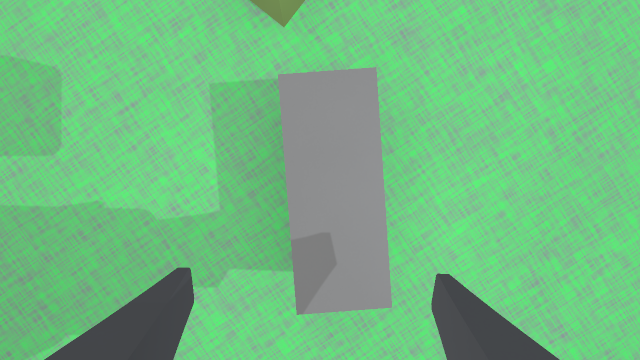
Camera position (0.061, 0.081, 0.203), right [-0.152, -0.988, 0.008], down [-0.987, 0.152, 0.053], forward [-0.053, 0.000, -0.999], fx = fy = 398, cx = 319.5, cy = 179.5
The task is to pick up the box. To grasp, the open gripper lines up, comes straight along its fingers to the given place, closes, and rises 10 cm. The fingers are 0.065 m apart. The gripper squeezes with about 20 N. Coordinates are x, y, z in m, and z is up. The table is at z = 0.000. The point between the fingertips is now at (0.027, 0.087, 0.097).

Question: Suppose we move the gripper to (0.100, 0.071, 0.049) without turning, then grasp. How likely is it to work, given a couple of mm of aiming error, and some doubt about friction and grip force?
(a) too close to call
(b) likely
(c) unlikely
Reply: a

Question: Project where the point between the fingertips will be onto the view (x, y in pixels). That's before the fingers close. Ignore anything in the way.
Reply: (327, 52)

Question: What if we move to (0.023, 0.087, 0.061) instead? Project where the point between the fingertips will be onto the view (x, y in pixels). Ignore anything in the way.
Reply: (317, 266)

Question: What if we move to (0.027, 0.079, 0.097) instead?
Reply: (346, 281)

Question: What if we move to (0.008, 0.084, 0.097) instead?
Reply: (338, 353)

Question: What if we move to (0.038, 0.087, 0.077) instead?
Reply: (308, 233)

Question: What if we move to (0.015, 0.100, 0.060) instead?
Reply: (285, 291)

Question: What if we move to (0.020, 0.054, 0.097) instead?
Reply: (439, 291)

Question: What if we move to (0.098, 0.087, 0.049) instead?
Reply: (285, 63)

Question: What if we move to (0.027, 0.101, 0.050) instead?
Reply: (279, 253)
